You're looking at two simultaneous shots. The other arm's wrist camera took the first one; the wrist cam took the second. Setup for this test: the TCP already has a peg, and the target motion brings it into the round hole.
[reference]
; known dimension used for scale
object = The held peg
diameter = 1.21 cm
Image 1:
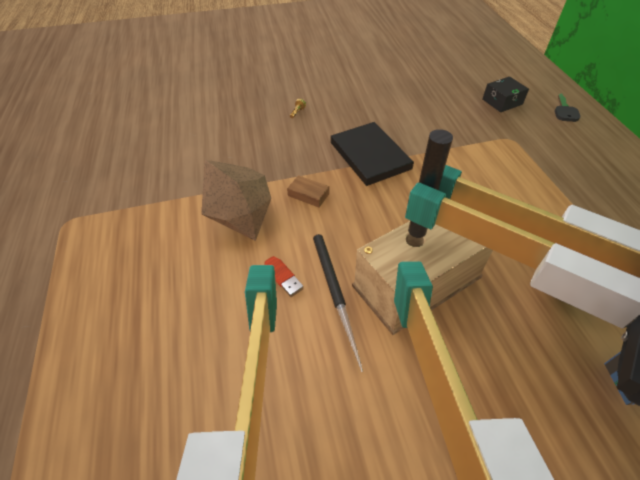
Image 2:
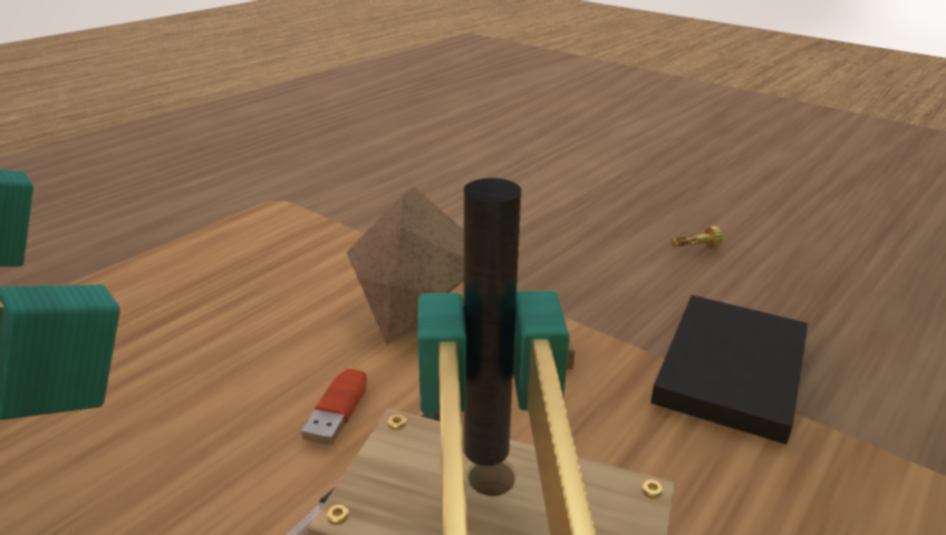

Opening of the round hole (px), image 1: (415, 239)
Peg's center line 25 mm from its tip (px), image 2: (488, 374)

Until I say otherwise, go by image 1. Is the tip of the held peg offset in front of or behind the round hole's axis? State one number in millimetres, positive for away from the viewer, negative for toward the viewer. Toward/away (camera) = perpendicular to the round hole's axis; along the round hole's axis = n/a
-1.8

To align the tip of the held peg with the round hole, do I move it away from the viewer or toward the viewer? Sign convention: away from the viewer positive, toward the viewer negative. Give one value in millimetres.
1.8
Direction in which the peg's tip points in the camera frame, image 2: [-0.01, 0.86, 0.51]
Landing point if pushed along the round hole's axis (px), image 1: (414, 241)
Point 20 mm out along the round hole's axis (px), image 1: (420, 219)
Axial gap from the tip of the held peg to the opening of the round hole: 10.8 mm
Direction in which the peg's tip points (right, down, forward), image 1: [0.01, 0.62, 0.79]
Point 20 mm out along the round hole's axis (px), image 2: (493, 420)
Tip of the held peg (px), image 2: (486, 448)
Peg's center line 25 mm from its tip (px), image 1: (424, 204)
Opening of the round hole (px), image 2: (491, 476)
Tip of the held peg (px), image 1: (417, 230)
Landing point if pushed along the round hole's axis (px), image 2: (485, 478)
